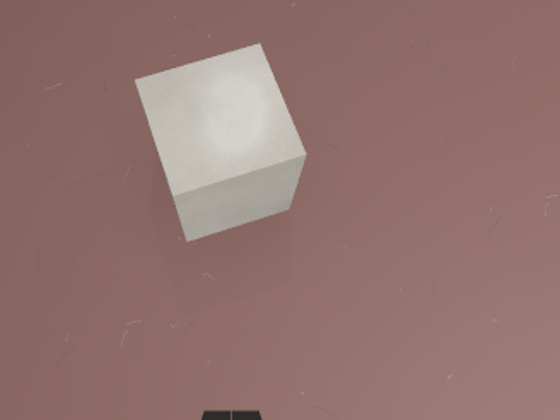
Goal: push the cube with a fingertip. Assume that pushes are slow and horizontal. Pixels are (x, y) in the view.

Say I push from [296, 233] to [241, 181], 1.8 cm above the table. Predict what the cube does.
It slides along with almost no turn.
